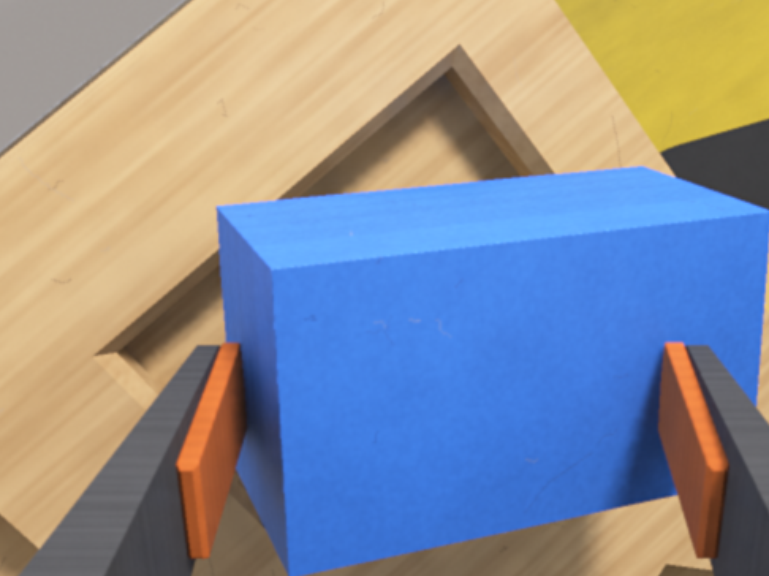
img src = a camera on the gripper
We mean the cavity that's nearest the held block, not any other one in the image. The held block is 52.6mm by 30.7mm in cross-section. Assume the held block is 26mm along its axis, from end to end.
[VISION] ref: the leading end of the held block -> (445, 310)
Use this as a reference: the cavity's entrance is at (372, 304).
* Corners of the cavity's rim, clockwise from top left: (117, 357), (457, 66), (599, 258), (291, 533)
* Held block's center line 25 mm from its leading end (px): (537, 384)
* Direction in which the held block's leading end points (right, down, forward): [-0.37, -0.27, 0.89]
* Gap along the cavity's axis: 10.6 mm
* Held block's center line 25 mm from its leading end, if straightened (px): (521, 368)
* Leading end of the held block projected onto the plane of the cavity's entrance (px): (420, 291)

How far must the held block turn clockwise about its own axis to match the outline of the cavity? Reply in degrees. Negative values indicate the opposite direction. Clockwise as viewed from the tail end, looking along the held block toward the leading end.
-36

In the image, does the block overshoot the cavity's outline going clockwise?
Yes.

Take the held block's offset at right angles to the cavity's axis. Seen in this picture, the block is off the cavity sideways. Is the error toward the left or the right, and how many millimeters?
Toward the right, 6.4 mm

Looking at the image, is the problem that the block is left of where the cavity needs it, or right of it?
It's right of it.

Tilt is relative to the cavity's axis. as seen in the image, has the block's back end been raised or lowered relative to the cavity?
it's been lowered.

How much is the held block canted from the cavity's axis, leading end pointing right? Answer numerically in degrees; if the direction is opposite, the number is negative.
-4

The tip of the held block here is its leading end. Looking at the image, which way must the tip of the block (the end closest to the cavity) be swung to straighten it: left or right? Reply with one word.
right

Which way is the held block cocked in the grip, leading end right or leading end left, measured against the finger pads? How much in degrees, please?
Left, 22 degrees

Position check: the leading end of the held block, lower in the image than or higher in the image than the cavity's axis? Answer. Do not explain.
Higher
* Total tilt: 6 degrees
